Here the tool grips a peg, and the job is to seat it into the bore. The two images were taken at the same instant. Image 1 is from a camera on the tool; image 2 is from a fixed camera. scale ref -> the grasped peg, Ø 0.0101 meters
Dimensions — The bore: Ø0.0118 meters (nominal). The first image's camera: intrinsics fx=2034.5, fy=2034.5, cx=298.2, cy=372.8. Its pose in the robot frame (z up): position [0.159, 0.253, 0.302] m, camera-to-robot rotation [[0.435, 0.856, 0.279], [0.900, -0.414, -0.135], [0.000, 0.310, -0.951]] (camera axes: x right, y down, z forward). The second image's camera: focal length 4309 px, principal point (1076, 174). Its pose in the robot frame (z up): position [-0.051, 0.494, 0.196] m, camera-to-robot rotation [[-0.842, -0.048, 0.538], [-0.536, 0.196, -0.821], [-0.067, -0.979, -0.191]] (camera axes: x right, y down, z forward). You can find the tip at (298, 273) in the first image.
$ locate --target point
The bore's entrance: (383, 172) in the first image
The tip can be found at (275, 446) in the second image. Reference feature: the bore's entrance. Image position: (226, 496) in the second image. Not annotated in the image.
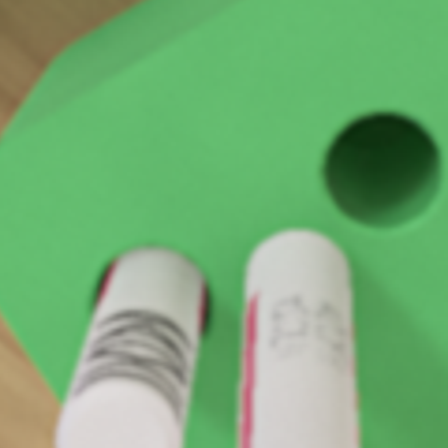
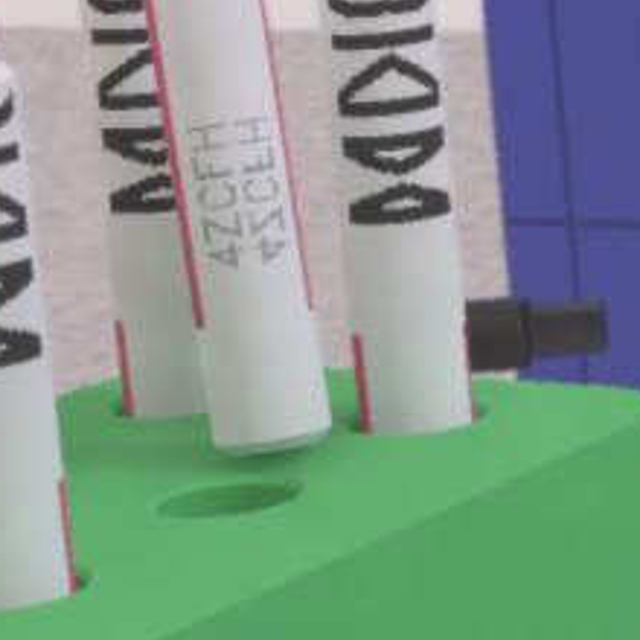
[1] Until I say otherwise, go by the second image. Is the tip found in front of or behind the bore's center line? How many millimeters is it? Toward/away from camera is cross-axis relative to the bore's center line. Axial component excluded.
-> Behind, 12 mm
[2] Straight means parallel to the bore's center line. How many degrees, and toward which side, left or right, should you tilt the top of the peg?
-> 3.0 degrees, right
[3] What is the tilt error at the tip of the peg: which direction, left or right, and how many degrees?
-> Right, 3.0°
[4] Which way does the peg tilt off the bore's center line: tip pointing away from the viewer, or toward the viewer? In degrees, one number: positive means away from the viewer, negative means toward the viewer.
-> -8.3
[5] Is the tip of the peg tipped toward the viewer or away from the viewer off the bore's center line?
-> Toward
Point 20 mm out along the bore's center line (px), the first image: (392, 221)
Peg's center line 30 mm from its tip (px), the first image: (298, 415)
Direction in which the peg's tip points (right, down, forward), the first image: [0.00, -0.45, 0.89]
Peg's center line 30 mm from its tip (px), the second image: (220, 103)
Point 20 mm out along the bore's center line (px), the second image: (200, 262)
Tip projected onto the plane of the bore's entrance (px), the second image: (276, 455)
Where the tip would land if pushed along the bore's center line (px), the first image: (298, 271)
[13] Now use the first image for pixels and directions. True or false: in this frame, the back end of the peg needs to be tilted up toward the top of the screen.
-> True
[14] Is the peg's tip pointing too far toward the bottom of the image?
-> No
